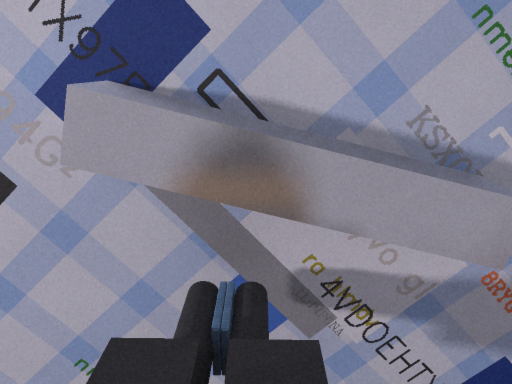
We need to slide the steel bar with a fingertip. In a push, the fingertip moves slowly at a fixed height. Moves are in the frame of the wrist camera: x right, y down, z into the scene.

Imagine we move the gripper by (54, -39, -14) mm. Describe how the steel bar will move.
It slides, and turns counterclockwise by about 20° (seen from above).
